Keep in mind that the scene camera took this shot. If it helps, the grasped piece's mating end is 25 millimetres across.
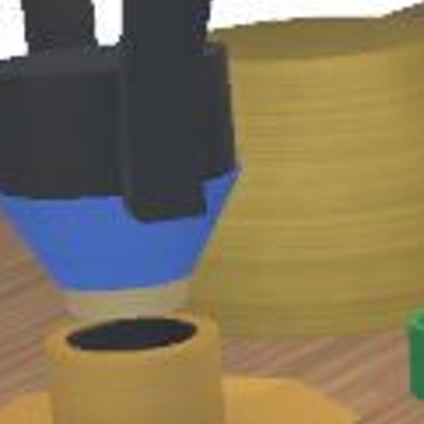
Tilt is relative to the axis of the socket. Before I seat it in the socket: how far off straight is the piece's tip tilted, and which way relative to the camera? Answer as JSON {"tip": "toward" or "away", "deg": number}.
{"tip": "toward", "deg": 3}
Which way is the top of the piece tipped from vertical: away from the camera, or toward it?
away
